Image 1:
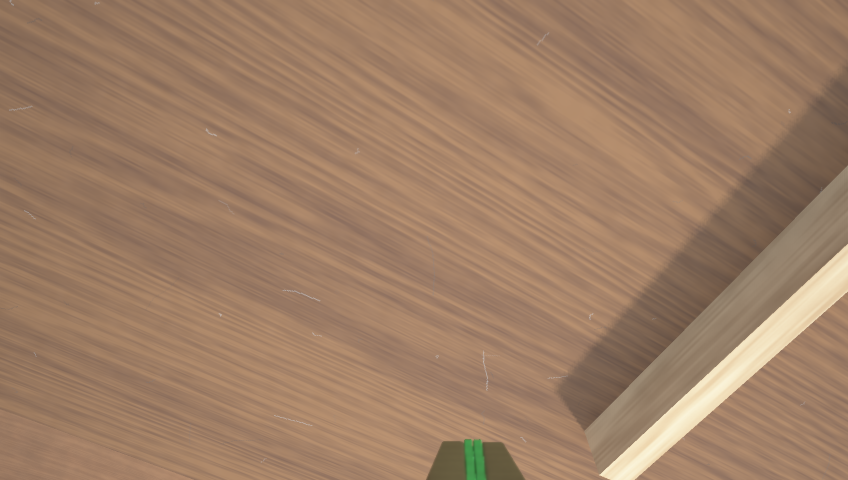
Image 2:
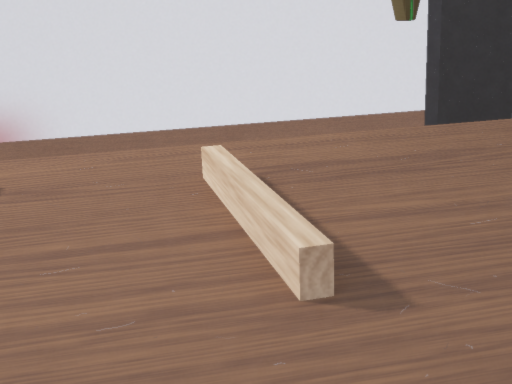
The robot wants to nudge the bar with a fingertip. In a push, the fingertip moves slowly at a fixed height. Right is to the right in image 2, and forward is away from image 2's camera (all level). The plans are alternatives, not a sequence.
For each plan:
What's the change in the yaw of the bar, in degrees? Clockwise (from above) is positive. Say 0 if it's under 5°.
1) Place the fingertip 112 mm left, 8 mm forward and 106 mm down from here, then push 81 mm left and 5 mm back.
-25
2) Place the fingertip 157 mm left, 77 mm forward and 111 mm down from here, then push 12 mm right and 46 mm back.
0
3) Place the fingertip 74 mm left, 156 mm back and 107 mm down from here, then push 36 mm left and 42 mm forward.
11
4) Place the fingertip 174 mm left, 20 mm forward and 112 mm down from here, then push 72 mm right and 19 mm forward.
22
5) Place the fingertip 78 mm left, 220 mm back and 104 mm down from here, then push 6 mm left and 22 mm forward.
0
